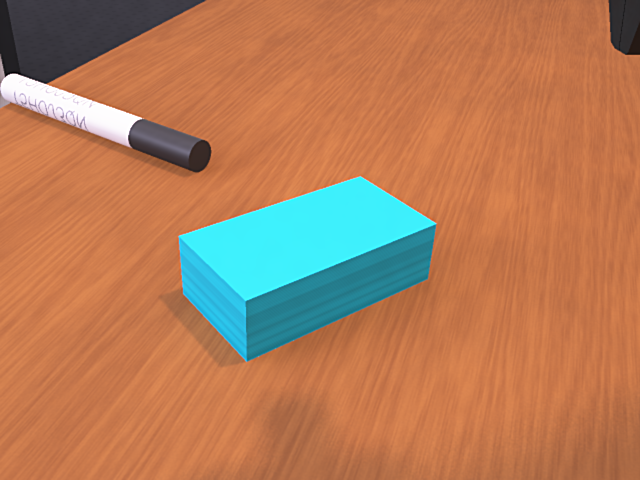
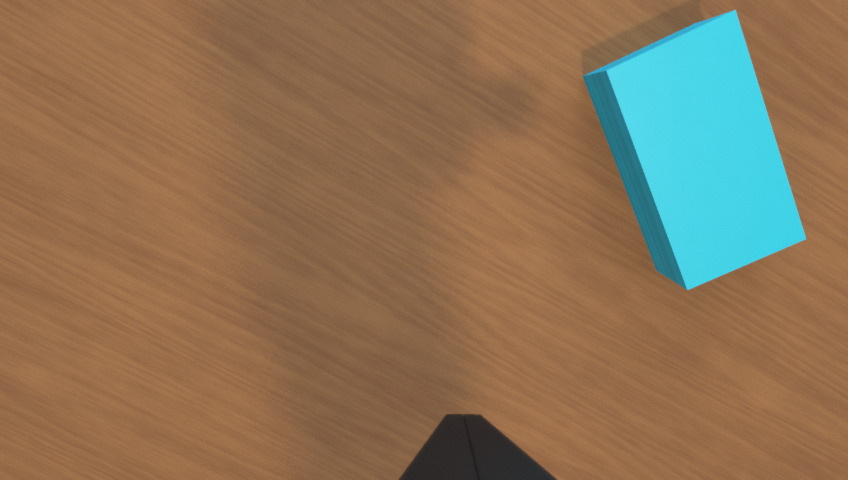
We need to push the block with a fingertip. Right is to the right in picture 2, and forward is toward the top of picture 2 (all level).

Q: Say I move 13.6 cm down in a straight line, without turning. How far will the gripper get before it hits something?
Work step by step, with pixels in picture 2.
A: Path of the gripper's tip: [462, 422] to [434, 246]
Height above the table: 12.0 cm to -1.6 cm
After 12.1 cm, a finger hits the table at [436, 251].
Answer: About 12.1 cm
